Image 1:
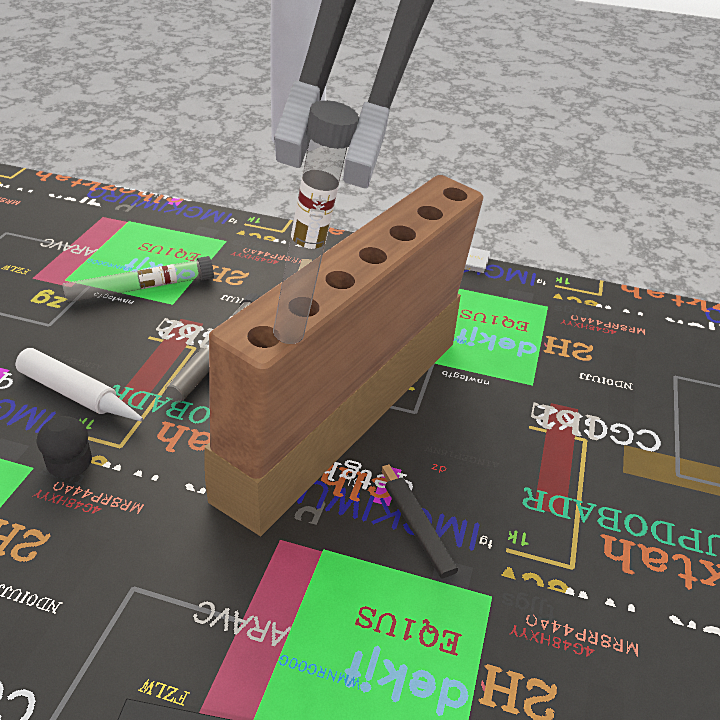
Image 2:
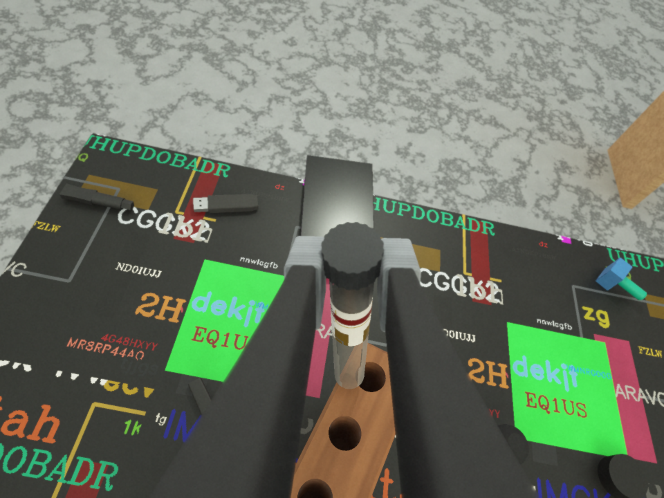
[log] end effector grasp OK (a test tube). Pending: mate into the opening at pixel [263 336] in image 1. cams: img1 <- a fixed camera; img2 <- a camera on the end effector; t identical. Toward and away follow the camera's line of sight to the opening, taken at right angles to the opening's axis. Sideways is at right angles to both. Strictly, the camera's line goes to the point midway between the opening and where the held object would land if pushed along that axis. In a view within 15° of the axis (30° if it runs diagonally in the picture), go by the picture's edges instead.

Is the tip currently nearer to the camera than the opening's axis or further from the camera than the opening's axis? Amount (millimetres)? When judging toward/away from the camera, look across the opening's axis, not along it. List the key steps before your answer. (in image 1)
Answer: Image 1: tip at (288, 334), opening at (263, 336)
Image 2: tip at (349, 375), opening at (370, 376)
Let g be the gap along the axis, d the offset away from image 1's camera, and s the offset to the right in image 1
s ≈ 10.3 mm
In image 1 it looks 1.6 mm out along the axis: 0.75 g + 0.67 d - 0.01 s = 1.6
In image 2 it looks -3.5 mm out along the axis: 0.35 g - 0.76 d - 0.55 s = -3.5
Solving: g = 3.4 mm, d = -1.3 mm
Answer: Nearer, 1.3 mm

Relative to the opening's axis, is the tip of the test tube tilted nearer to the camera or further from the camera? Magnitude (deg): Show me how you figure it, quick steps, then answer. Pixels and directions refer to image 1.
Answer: Tip at (288, 334)
50 mm back along its center line: (308, 240)
If it were straight, that would be at (296, 237)
The difference has a component of 1.3 px nearer to the camera
At about 1.48 px/mm, that's 1.3 / 1.48 = 0.9 mm
Its back end leans asin(0.9 / 50) = 1° that way, so its tip points further from the camera
Answer: Further, 1°

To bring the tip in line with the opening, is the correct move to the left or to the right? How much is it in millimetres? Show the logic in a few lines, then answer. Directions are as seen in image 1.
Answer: Tip at (288, 334), opening at (263, 336)
Gap along the axis ≈ 3.5 mm
Pushed straight in, it lands at (287, 340)
Its miss has a component of 24.0 px to the right
Scale that way ≈ 2.33 px/mm
Offset = 24.0 / 2.33 = 10.3 mm
Answer: Left, 10.3 mm

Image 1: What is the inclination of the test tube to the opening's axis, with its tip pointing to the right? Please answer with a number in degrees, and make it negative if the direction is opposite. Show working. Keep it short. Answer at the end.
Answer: Tip at (288, 334)
50 mm back along its center line: (308, 240)
If it were straight, that would be at (296, 237)
The difference has a component of 11.9 px to the right
At about 2.61 px/mm, that's 11.9 / 2.61 = 4.6 mm
Its back end leans asin(4.6 / 50) = 5° that way, so its tip points to the left
Answer: -5
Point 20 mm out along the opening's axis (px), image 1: (265, 300)
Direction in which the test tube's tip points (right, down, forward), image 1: [-0.22, 0.70, 0.68]
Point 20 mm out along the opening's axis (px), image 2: (377, 361)
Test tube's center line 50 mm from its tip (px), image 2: (350, 329)
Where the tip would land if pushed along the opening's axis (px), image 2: (348, 377)
